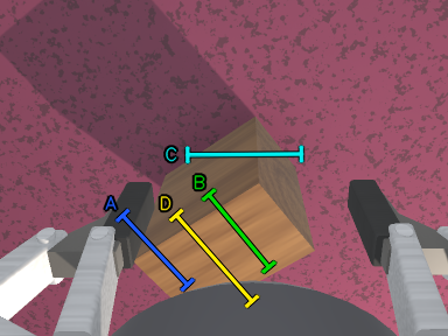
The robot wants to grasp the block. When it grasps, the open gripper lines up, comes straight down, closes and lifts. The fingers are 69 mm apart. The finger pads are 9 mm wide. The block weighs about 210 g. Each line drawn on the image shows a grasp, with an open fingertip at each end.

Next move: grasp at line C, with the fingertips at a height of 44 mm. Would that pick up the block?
No
